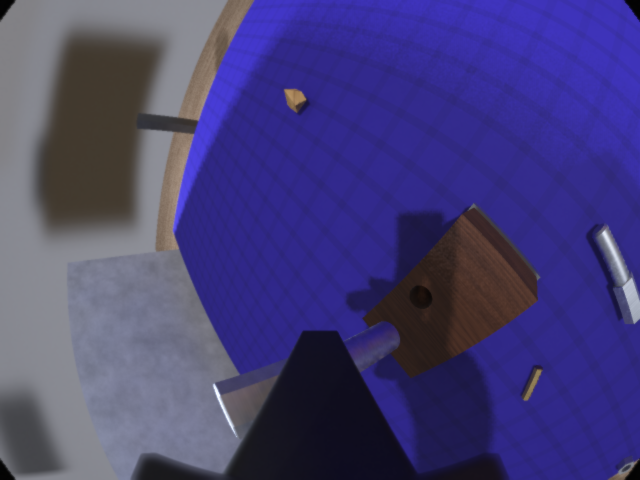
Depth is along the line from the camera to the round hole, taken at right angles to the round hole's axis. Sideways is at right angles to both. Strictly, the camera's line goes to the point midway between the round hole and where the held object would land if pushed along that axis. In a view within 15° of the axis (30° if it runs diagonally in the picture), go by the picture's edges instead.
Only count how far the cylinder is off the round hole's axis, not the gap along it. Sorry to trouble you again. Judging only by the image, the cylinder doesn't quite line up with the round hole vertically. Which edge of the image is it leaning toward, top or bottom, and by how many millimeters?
Bottom, 3 mm
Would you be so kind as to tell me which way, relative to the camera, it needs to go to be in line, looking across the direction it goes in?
Away from the camera
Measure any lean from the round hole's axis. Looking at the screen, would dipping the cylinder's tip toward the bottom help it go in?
No
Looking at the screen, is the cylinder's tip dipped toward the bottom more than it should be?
Yes
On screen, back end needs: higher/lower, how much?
Lower, 8°
